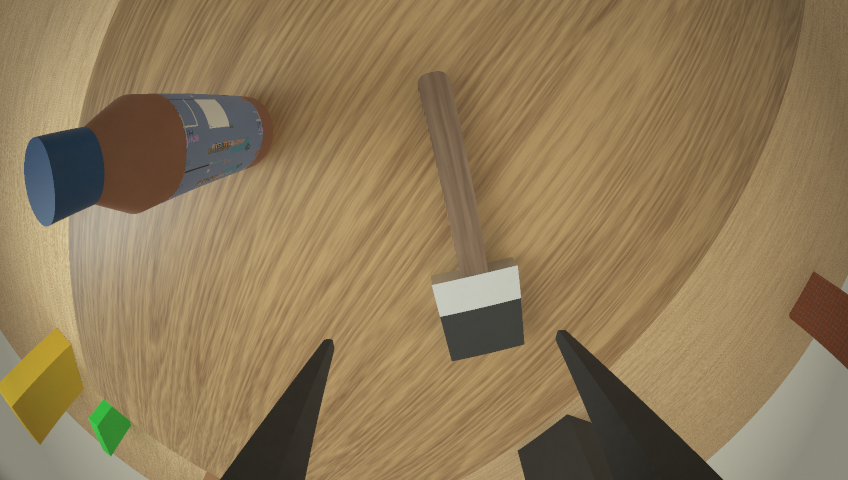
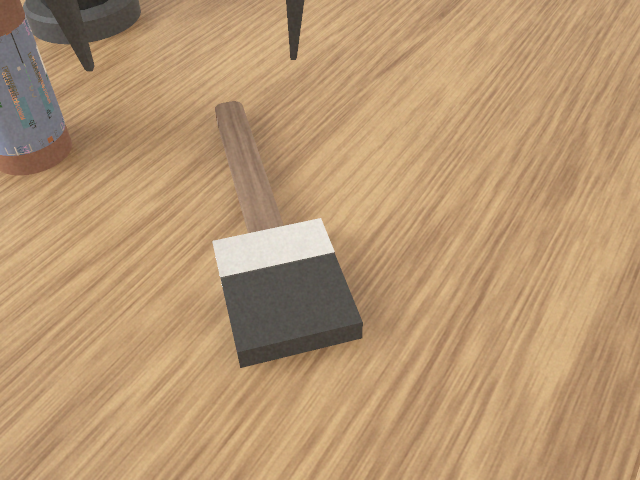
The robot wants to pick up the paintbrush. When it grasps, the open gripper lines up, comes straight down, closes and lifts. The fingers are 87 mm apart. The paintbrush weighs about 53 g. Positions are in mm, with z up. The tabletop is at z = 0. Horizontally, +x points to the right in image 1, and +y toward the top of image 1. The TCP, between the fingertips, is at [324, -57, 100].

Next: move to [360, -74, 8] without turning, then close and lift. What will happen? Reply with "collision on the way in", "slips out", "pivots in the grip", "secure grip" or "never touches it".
secure grip

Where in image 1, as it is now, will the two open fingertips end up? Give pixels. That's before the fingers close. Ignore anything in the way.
[423, 271] and [549, 267]

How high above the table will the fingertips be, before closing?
8 mm

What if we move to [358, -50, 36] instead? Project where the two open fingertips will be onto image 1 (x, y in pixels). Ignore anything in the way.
[421, 256] and [570, 251]

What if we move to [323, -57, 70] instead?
[345, 302] and [532, 296]

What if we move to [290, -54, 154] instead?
[191, 439] and [508, 466]
